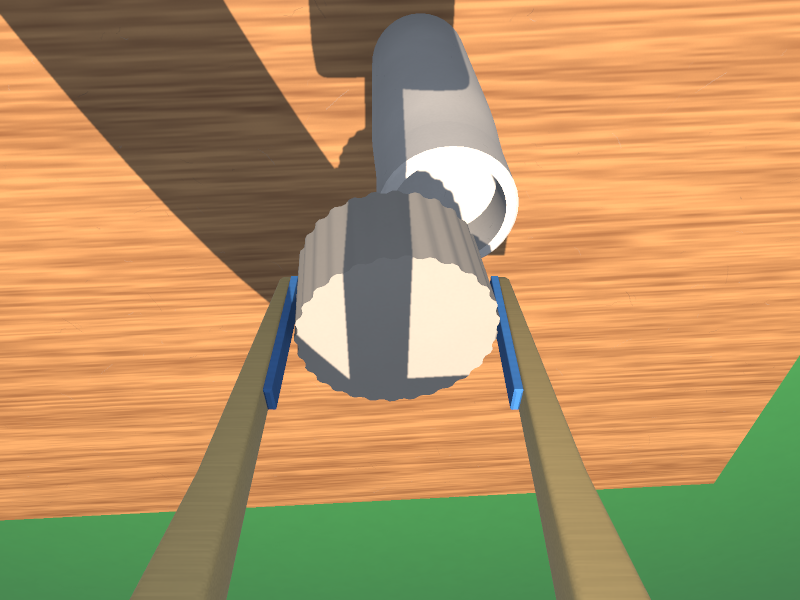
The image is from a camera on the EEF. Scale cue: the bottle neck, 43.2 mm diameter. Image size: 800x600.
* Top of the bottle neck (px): (448, 214)
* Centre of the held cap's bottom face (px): (389, 268)
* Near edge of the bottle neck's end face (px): (443, 151)
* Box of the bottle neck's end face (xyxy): [380, 150, 516, 267]
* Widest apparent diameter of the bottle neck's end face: 137 px
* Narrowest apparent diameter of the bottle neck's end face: 115 px
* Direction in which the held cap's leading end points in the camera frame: [-0.10, -0.67, 0.74]
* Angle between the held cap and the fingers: 6°

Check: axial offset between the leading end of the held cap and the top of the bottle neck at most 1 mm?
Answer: No
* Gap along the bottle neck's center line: 19.3 mm
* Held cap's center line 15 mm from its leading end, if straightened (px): (390, 304)
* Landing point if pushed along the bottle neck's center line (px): (387, 230)

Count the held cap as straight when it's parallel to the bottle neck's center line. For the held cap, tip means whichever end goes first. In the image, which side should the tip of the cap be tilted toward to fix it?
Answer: Right

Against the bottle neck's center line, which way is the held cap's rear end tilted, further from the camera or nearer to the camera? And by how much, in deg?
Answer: 1° further

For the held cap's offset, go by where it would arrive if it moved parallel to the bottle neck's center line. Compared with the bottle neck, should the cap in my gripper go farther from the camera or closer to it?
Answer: It should go closer to the camera.
